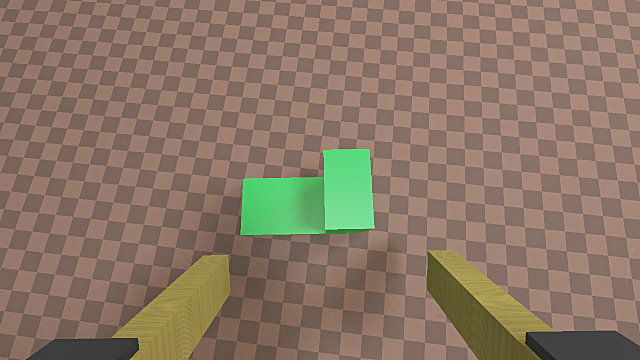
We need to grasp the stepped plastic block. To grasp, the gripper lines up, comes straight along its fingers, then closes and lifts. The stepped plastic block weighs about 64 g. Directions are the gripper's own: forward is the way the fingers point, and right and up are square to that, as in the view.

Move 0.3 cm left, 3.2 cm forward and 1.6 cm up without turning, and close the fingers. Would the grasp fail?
No.

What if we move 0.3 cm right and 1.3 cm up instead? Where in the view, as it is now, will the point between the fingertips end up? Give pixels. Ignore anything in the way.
[332, 246]

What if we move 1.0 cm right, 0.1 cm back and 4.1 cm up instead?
[346, 189]

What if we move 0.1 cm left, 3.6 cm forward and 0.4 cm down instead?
[324, 251]

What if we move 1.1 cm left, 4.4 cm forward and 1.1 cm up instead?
[309, 225]

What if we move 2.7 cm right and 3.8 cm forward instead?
[370, 243]
